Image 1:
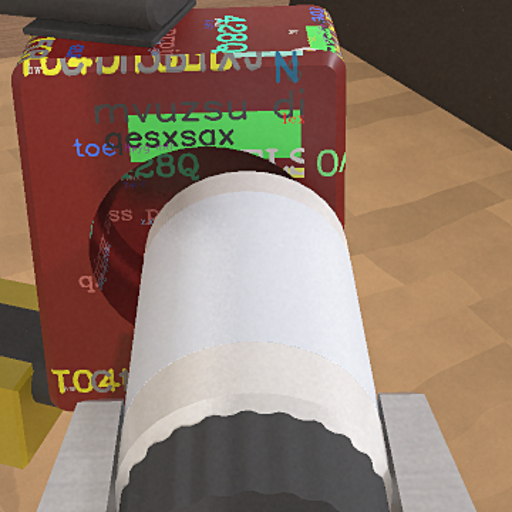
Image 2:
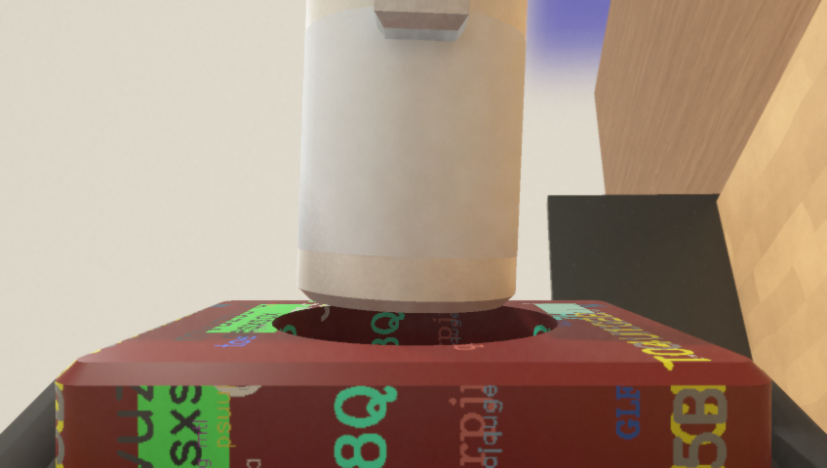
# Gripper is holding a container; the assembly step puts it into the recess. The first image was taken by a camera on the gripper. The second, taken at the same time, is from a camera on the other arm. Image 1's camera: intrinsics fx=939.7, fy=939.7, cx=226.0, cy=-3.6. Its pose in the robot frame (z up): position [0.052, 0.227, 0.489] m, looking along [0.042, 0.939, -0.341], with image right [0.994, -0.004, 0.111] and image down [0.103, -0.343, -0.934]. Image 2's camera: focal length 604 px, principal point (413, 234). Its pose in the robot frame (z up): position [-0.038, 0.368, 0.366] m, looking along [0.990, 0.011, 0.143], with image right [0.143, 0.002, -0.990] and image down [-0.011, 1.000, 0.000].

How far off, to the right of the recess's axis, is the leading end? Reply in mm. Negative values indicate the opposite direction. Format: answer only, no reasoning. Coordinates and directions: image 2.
-2
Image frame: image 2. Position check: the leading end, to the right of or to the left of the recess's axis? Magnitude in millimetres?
2 mm left
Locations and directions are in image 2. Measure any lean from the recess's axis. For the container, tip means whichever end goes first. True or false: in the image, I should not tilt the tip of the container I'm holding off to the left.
True
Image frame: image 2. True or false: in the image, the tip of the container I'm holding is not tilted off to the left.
False
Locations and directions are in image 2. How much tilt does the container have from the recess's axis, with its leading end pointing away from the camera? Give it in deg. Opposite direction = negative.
0
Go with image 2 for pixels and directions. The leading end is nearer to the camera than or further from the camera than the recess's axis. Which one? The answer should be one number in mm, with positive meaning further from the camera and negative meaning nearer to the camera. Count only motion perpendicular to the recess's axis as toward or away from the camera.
7
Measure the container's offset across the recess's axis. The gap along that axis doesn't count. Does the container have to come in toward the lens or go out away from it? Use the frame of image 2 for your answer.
in
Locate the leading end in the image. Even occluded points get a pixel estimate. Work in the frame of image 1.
(246, 251)
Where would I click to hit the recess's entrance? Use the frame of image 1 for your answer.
(208, 251)
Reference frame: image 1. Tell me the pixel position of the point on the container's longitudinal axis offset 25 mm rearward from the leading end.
(248, 344)
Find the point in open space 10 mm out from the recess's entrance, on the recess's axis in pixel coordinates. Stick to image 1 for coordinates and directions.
(207, 283)
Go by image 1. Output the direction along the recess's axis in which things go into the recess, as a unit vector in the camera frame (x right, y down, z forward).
[0.00, -0.34, 0.94]
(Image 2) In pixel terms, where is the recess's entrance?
(414, 318)
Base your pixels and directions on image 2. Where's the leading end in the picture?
(405, 298)
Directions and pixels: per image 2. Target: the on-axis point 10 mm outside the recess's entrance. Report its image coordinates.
(415, 258)
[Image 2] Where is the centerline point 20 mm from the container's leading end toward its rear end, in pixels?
(410, 186)
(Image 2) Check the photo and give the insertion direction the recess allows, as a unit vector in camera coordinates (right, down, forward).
[0.00, 1.00, 0.01]
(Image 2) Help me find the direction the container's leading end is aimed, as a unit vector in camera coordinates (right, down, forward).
[-0.04, 1.00, 0.02]
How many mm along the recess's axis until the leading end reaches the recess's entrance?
2 mm
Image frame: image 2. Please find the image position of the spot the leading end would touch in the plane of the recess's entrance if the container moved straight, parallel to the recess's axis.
(405, 312)
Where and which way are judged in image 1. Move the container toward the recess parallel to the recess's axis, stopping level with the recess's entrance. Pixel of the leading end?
(245, 243)
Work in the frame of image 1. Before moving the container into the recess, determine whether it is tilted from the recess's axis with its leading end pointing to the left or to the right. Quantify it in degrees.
0°
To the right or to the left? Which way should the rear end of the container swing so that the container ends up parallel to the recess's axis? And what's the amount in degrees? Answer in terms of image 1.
0°
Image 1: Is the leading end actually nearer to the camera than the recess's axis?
Yes
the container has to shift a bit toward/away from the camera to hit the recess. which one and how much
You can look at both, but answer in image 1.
away, 2 mm
